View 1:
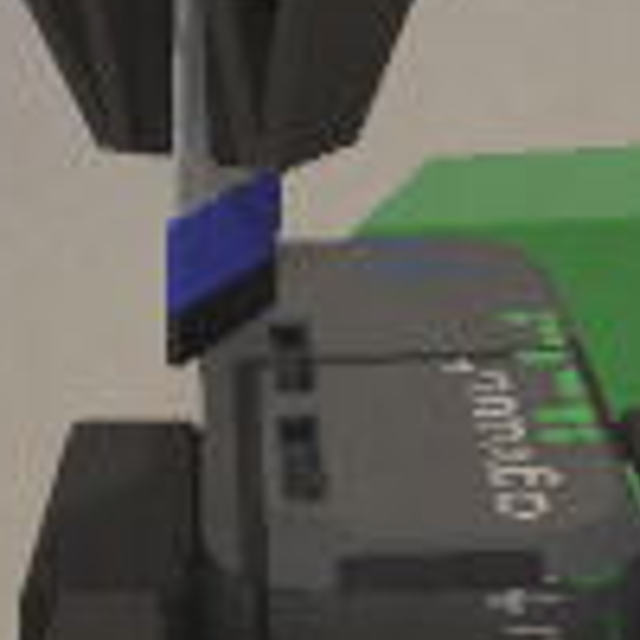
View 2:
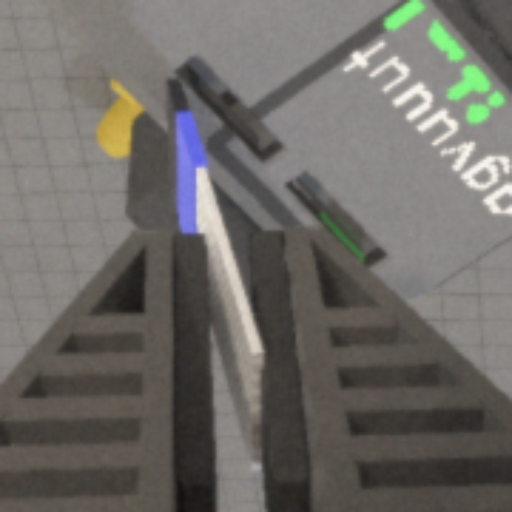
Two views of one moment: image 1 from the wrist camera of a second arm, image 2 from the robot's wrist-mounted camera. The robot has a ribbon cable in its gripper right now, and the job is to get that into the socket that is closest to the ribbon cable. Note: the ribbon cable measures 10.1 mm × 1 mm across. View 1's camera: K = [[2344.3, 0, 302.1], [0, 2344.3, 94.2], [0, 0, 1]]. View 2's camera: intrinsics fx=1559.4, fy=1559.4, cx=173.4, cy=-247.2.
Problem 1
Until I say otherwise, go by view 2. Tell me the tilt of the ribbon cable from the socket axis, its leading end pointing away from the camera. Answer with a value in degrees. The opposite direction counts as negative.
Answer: -5

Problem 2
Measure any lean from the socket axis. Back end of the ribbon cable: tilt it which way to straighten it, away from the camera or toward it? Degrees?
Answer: Toward the camera, 5°

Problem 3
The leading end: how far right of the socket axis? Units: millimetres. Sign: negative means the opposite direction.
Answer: -4

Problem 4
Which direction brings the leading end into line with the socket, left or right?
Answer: right

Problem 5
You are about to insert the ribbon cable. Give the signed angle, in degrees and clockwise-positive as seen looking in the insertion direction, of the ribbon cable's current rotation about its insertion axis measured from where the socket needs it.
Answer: +37°

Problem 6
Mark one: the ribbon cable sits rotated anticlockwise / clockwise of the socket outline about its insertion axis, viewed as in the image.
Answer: clockwise

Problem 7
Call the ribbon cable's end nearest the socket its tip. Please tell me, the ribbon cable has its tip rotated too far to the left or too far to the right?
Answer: Too far to the left.

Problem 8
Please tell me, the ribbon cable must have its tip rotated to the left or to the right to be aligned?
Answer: To the right.

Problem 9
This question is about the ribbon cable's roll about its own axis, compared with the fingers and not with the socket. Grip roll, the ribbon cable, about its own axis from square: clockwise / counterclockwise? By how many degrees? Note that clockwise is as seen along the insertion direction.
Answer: clockwise, 1°

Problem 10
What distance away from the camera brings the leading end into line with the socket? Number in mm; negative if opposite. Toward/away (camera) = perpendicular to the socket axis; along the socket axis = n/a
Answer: 0

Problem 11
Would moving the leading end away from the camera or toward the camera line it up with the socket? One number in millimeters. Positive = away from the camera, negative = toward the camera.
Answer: 0

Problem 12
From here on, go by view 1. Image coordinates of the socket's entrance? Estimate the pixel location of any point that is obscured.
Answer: (290, 352)

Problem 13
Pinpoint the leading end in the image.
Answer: (222, 333)

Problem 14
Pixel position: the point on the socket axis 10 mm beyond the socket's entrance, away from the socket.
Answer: (287, 197)

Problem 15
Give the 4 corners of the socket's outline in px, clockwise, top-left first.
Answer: (269, 318), (304, 317), (312, 390), (275, 391)

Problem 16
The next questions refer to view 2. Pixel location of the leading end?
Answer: (174, 131)

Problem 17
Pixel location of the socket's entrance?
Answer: (230, 112)

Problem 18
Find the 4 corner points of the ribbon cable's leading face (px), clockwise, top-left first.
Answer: (166, 79), (179, 77), (181, 182), (168, 184)

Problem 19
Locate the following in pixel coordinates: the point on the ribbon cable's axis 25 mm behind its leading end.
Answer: (251, 392)

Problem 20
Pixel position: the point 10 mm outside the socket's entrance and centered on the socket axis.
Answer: (245, 196)

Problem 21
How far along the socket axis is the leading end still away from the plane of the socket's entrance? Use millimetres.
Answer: 1 mm

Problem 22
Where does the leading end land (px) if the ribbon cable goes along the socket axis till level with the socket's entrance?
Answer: (173, 126)

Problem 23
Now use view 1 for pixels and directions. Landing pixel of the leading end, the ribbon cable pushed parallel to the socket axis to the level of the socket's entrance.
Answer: (222, 342)

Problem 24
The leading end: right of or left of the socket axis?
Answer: left
